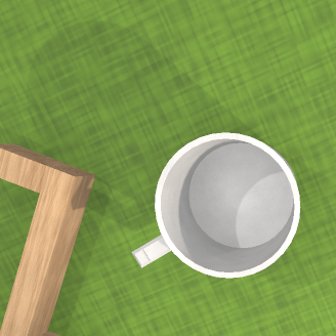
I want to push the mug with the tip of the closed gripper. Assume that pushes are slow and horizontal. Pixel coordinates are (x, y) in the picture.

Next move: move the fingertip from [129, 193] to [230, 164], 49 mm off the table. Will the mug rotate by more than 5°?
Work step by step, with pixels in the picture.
In the picture, it goes mostly right.
The center of mass is at [229, 204].
The push's line passes above the center of mass.
Pushing right, above the center of mass, turns it clockwise.
Answer: Yes
